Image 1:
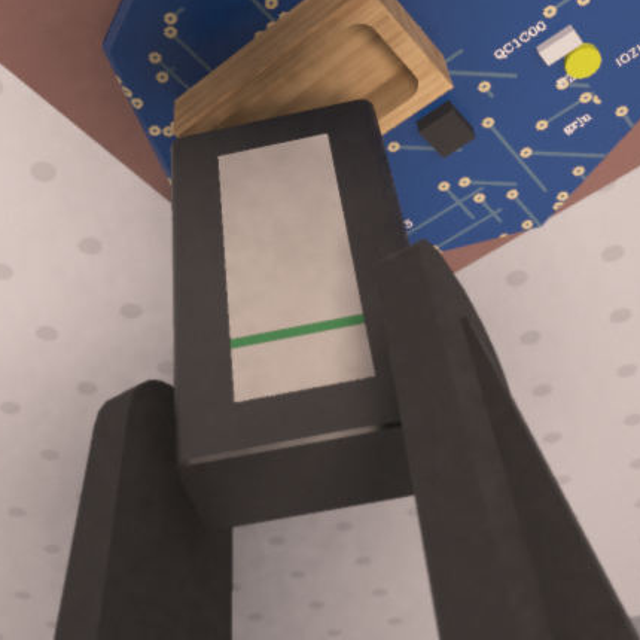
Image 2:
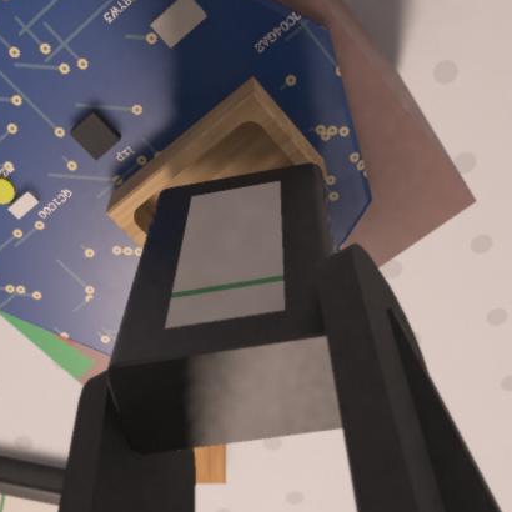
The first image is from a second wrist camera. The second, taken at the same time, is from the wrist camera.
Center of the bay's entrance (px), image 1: (311, 112)
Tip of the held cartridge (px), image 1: (278, 155)
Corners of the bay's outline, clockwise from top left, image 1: (200, 137), (362, 15), (426, 88), (267, 196)
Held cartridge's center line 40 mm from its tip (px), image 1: (319, 457)
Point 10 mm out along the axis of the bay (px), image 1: (318, 165)
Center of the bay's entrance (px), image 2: (215, 196)
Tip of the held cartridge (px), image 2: (244, 211)
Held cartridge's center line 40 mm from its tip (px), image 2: (234, 384)
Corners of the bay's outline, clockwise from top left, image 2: (127, 215), (251, 114), (306, 177), (182, 270)
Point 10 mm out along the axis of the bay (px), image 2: (214, 227)
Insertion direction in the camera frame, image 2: [0.01, -0.50, 0.87]
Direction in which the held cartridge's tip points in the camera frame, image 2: [0.05, -0.48, 0.88]
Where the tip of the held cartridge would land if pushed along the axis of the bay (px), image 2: (244, 190)
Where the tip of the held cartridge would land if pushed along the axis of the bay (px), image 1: (275, 120)

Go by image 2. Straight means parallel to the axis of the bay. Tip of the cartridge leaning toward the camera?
No

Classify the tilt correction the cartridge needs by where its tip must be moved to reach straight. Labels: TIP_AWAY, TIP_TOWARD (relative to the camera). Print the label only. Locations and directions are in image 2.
TIP_TOWARD

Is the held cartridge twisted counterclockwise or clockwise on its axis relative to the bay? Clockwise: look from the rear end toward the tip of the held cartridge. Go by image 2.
Clockwise

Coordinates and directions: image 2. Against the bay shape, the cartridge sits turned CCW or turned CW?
CW

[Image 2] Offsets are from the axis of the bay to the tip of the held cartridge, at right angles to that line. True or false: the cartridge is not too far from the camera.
True

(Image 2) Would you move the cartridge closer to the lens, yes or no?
No

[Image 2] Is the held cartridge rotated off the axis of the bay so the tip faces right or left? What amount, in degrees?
Right, 2 degrees

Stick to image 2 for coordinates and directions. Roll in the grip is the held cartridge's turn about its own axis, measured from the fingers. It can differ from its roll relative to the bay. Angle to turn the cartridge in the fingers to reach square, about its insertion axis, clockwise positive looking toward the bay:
-21°

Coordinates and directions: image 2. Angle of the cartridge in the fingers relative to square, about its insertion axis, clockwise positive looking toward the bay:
+21°

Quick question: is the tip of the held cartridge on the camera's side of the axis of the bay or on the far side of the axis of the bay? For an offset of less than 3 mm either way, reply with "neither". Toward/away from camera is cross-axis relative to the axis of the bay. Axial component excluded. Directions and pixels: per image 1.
neither

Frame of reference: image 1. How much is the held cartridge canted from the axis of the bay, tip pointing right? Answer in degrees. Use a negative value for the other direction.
-2
